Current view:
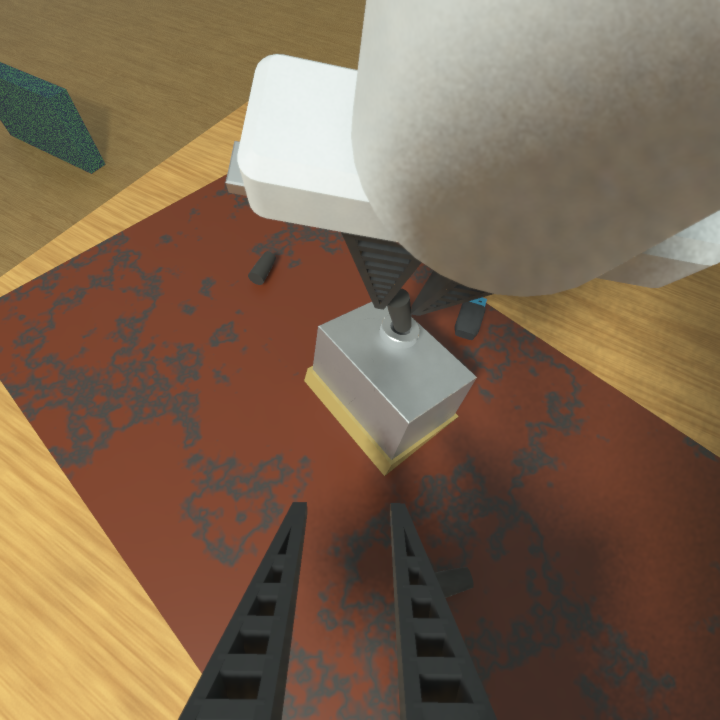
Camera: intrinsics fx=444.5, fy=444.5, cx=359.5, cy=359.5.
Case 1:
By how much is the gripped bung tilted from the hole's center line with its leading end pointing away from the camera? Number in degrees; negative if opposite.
15

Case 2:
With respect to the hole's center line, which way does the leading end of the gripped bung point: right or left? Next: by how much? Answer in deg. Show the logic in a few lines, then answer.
Leading end at (402, 325)
20 mm back along its center line: (398, 302)
If it were straight, that would be at (411, 298)
The difference has a component of 11.3 px left
At about 1.97 px/mm, that's 11.3 / 1.97 = 5.7 mm
Its rear end leans asin(5.7 / 20) = 17° that way, so its leading end points right
Answer: 17 degrees right

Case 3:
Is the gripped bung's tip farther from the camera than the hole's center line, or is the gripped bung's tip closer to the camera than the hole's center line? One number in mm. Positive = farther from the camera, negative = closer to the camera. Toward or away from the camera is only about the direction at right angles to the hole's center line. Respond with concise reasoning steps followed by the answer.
Leading end at (402, 325), hole at (400, 327)
Gap along the axis ≈ 4.6 mm
Pushed straight in, it lands at (400, 330)
Its miss has a component of 3.7 px closer to the camera
Scale that way ≈ 1.26 px/mm
Offset = 3.7 / 1.26 = 2.9 mm
Answer: -2.9

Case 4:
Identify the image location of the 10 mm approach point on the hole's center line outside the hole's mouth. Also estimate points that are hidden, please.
(405, 314)

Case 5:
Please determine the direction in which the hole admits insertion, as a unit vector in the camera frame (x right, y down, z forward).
[-0.16, 0.63, 0.76]

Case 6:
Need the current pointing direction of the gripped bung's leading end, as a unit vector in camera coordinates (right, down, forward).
[0.19, 0.50, 0.85]

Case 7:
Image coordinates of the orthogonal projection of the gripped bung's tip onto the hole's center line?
(402, 321)
